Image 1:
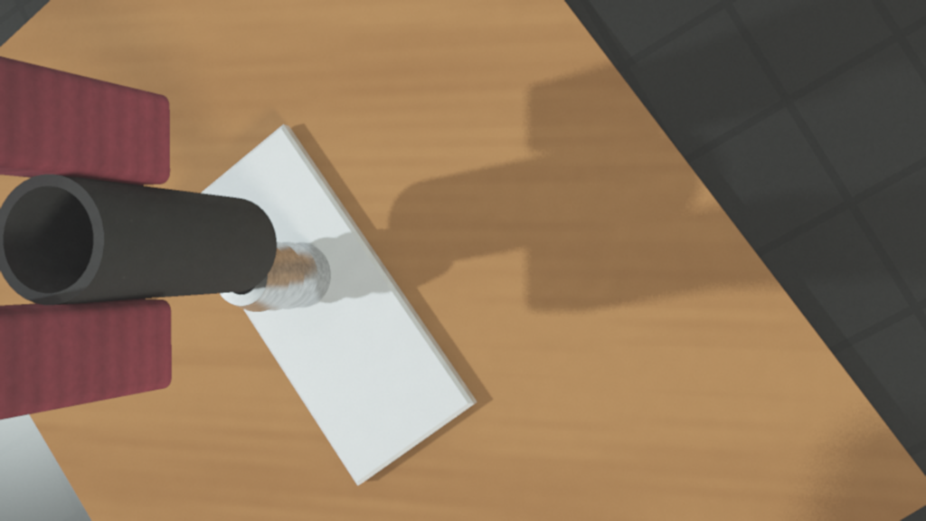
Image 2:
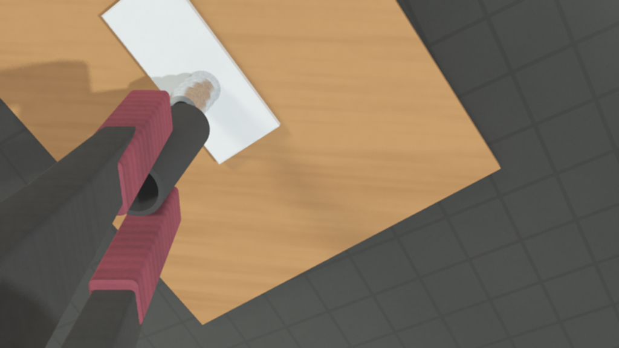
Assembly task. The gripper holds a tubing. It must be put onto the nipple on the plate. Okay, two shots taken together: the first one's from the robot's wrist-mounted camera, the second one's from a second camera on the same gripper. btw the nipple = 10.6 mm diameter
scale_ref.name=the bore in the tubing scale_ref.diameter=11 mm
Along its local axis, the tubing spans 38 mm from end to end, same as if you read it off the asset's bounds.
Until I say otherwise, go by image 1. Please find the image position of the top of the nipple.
[241, 276]
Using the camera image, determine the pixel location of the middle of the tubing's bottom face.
[235, 244]
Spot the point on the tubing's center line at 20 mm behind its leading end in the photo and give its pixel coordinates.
[151, 242]
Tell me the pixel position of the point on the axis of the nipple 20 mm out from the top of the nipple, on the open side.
[160, 277]
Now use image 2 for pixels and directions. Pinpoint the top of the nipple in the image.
[181, 110]
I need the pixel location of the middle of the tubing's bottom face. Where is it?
[185, 126]
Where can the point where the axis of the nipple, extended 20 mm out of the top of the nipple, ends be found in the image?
[155, 138]
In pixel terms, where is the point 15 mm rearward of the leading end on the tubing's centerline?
[167, 147]
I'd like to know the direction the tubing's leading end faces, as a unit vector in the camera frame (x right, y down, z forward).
[0.12, -0.42, 0.90]
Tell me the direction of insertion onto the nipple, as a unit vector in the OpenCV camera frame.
[0.13, -0.43, 0.89]
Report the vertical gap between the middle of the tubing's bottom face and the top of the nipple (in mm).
0.3
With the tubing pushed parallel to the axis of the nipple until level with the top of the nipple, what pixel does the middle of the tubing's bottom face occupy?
[186, 126]
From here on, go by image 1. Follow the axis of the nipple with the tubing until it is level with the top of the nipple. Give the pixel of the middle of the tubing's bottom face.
[235, 245]
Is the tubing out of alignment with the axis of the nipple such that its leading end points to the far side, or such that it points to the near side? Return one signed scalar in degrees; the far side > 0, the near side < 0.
-0.7
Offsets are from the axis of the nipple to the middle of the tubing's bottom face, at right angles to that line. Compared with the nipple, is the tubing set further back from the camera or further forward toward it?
Further back
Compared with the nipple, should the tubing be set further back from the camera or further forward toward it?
Further forward
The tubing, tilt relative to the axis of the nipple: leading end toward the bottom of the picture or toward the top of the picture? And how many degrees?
0.5 degrees up
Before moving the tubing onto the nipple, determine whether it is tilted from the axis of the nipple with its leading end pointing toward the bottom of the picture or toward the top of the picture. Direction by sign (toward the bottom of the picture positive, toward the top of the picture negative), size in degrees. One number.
-0.5
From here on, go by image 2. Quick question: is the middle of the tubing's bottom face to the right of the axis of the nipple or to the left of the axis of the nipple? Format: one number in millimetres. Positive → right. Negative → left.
0.8
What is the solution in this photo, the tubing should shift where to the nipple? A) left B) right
A
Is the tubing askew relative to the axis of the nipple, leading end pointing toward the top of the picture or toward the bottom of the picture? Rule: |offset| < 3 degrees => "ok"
ok
